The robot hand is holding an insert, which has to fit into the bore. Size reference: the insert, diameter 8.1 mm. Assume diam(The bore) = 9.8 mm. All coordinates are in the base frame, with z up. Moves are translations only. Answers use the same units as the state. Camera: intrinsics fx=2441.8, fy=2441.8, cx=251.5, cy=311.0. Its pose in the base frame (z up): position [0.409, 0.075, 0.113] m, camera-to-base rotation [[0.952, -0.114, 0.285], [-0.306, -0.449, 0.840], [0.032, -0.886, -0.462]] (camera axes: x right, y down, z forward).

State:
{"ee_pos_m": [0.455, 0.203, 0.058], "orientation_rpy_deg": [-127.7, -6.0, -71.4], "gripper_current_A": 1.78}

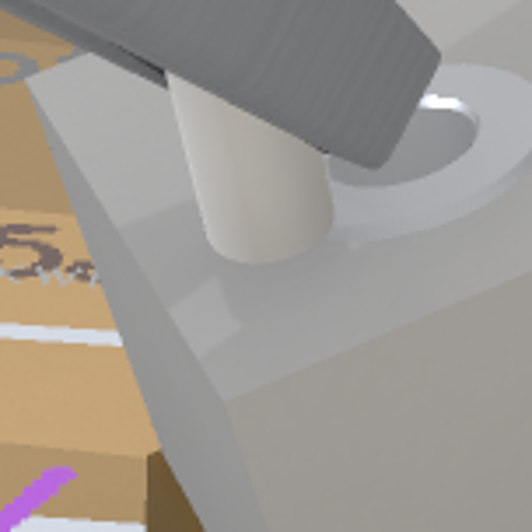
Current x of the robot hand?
0.455
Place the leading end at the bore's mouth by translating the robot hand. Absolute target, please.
[0.465, 0.207, 0.061]
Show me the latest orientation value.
[-127.7, -6.0, -71.4]
